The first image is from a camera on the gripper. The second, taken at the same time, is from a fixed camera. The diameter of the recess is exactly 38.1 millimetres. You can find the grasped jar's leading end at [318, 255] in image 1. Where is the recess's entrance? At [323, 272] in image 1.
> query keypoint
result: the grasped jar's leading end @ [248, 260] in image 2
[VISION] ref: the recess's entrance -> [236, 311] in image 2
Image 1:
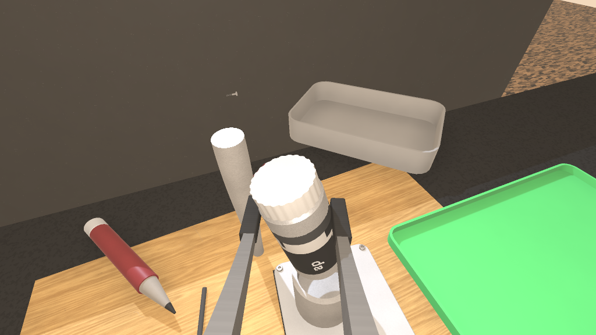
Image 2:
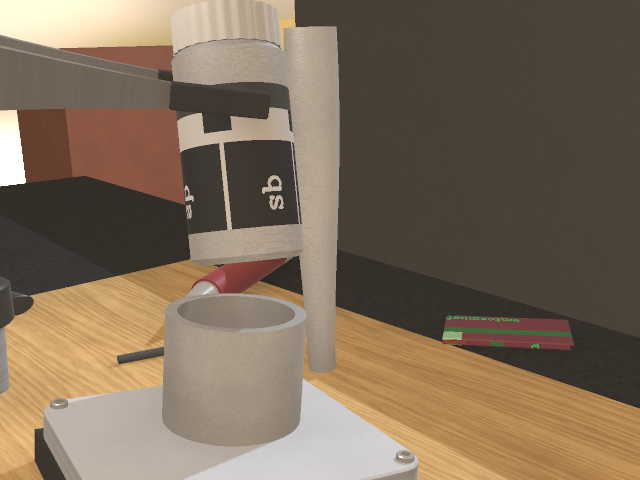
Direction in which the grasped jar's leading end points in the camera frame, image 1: [0.28, 0.70, 0.66]
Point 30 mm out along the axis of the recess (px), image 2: [240, 219]
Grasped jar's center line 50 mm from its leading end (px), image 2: [233, 108]
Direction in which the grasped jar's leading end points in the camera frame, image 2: [0.10, 1.00, 0.00]
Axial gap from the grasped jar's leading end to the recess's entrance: 16.0 mm
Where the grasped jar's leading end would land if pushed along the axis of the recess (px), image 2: [246, 308]
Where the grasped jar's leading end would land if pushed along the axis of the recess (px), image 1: [318, 267]
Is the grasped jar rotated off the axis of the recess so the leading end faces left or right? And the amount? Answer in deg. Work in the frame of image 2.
Right, 8 degrees
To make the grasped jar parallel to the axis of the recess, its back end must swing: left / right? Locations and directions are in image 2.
Right
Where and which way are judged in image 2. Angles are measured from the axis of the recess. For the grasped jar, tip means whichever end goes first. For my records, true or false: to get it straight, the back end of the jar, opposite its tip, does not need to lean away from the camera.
True
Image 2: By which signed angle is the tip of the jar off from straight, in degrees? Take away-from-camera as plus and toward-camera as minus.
-11°
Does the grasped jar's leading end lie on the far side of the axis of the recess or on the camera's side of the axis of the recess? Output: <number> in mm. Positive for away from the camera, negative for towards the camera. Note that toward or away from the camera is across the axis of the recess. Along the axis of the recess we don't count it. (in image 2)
4.0
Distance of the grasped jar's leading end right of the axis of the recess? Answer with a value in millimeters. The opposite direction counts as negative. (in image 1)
-3.4
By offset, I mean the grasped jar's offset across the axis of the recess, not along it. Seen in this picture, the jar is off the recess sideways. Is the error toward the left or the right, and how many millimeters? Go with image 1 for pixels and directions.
Toward the left, 3.4 mm
